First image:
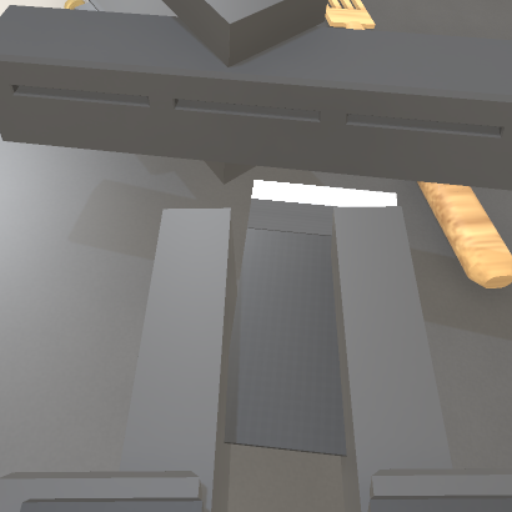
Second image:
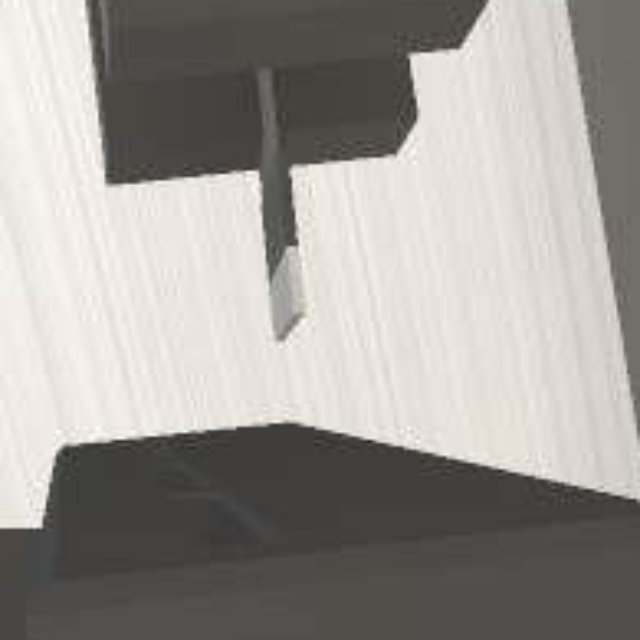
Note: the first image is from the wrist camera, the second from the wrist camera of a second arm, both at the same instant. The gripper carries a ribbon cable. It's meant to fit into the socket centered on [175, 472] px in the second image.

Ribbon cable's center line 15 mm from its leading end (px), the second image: (265, 106)
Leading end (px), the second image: (288, 328)

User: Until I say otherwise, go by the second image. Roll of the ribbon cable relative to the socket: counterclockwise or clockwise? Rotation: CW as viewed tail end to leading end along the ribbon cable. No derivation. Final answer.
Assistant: Clockwise

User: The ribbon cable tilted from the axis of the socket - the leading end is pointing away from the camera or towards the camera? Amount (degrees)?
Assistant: Towards, 3.4 deg

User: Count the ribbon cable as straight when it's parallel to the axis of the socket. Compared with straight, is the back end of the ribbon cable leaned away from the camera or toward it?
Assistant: Away from the camera

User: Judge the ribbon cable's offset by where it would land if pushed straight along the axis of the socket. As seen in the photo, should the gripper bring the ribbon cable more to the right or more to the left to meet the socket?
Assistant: It should bring it more to the left.
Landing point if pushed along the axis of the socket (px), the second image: (300, 445)
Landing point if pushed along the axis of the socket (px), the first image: (328, 155)
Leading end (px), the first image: (324, 187)
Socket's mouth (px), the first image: (245, 110)

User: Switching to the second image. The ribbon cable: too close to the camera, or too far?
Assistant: Too far
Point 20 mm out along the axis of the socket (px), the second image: (143, 125)
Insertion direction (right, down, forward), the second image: [0.10, 0.99, -0.12]

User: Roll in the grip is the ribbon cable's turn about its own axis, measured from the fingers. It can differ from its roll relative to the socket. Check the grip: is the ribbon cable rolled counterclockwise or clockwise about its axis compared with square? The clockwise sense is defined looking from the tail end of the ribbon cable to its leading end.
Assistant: Clockwise
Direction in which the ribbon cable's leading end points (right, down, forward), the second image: [0.10, 0.98, -0.18]
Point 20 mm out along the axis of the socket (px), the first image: (221, 199)
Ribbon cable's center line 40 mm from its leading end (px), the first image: (315, 435)
